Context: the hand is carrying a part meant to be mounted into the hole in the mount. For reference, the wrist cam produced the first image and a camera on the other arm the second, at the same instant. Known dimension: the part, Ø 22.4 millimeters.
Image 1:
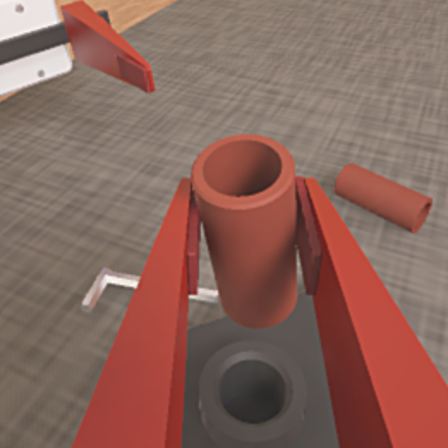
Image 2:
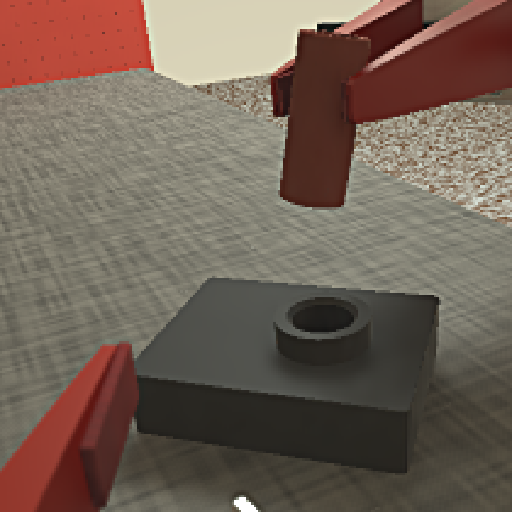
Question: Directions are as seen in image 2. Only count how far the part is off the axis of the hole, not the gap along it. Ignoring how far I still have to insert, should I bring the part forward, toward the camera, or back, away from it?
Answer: I should bring it back.
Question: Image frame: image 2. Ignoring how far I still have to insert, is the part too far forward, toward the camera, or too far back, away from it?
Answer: It's too far forward.
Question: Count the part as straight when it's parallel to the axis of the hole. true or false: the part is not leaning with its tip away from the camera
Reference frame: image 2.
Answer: true
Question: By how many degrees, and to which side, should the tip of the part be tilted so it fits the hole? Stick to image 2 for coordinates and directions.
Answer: 11° to the right
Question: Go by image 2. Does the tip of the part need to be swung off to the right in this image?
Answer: Yes.
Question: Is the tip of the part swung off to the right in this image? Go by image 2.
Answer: No.
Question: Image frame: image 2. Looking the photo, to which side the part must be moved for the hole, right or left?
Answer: Right
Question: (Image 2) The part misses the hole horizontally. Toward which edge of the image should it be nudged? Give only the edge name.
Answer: right
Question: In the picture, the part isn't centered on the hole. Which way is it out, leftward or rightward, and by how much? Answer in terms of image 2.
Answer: Leftward, 2 mm
